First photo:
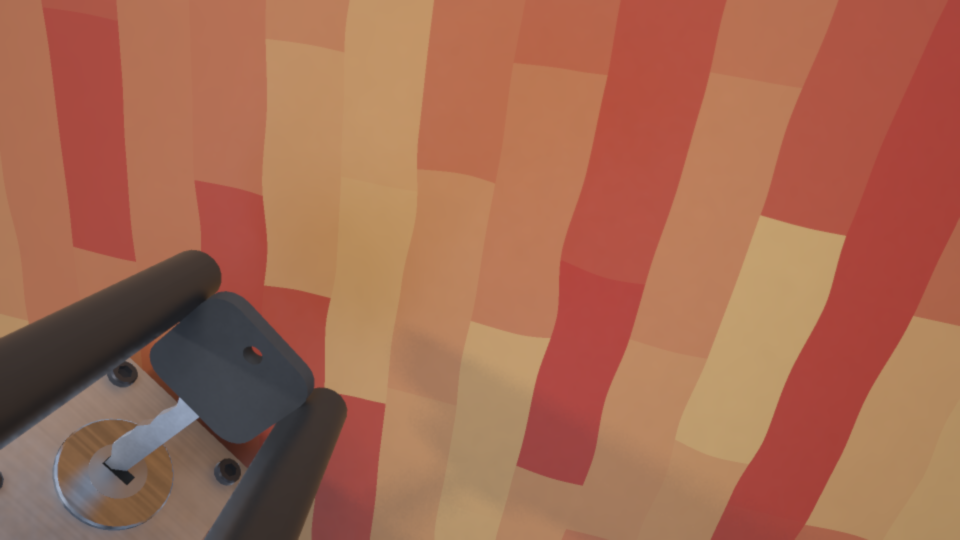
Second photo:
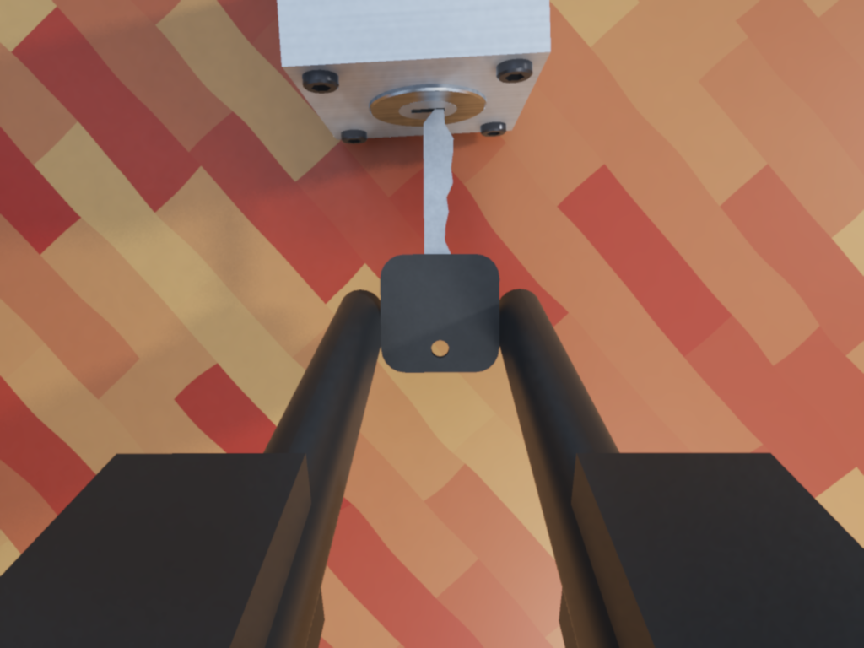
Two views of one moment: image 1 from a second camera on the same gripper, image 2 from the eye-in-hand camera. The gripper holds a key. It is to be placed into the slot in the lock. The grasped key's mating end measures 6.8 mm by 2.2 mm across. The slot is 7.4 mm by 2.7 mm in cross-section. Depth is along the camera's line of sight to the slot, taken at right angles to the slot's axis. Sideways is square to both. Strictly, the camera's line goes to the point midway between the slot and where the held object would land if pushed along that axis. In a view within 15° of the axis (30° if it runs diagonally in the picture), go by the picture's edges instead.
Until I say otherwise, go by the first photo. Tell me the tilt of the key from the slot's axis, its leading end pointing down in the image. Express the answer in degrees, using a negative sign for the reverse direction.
-2
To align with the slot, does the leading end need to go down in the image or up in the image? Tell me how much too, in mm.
down, 2.5 mm
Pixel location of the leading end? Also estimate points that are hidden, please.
(111, 462)
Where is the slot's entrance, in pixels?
(118, 470)
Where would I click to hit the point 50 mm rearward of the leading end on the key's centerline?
(248, 357)
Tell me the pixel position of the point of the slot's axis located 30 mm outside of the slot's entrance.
(191, 408)
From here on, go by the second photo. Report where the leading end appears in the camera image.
(439, 110)
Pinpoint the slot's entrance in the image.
(427, 110)
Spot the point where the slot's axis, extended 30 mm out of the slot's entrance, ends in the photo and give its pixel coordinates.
(434, 247)
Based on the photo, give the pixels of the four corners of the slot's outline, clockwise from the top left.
(410, 109), (444, 107), (444, 111), (411, 113)
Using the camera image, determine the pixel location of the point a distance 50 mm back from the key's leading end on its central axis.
(440, 336)
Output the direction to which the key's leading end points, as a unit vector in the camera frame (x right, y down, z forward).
[-0.01, -1.00, -0.09]
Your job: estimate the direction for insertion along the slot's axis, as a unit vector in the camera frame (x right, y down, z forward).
[-0.05, -1.00, -0.09]
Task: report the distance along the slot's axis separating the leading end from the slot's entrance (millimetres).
0.2 mm
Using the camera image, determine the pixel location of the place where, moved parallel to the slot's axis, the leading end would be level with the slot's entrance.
(439, 110)
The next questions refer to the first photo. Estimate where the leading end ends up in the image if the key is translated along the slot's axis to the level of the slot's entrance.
(111, 462)
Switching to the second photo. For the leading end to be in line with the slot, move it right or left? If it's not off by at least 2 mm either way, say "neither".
left
